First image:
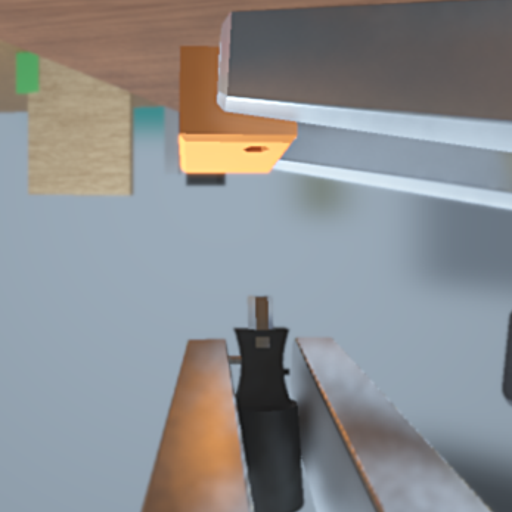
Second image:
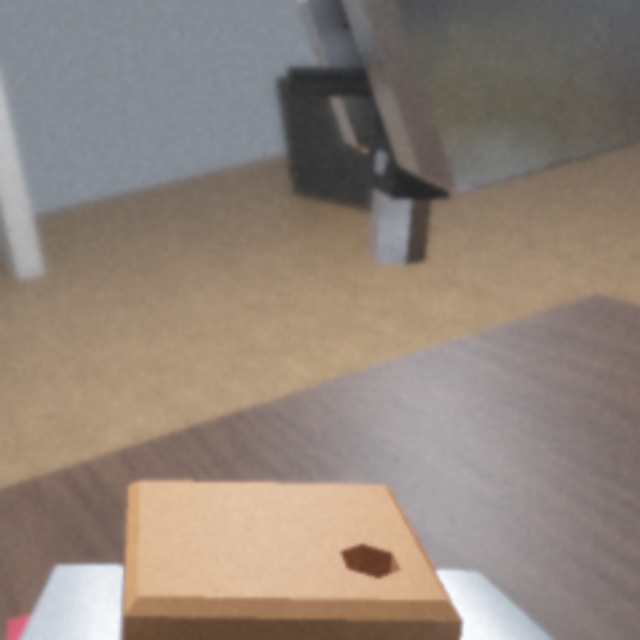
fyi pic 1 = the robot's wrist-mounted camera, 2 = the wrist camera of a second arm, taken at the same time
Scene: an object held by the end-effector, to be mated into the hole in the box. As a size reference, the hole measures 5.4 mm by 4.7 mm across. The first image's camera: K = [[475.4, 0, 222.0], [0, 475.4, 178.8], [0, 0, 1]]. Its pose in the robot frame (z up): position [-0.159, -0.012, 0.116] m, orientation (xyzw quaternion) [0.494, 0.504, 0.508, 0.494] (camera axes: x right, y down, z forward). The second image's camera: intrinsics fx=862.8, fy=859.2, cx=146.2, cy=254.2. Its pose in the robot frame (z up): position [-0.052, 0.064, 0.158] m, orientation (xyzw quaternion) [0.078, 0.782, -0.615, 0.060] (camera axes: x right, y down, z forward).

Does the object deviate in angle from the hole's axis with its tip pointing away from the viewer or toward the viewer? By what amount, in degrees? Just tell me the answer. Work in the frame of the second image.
0.0 deg
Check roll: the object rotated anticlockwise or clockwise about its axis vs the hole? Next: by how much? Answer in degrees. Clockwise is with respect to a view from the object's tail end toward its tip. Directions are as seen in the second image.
0.0 deg
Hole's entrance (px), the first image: [256, 149]
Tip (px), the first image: [259, 295]
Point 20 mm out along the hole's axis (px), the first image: [258, 253]
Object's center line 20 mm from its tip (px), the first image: [262, 413]
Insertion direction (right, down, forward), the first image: [-0.01, -0.98, 0.20]
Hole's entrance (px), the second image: [370, 560]
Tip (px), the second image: [396, 258]
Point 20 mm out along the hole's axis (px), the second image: [388, 348]
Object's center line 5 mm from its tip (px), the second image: [402, 198]
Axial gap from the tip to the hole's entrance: 28 mm
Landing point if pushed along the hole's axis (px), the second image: [370, 560]
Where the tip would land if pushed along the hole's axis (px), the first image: [256, 149]
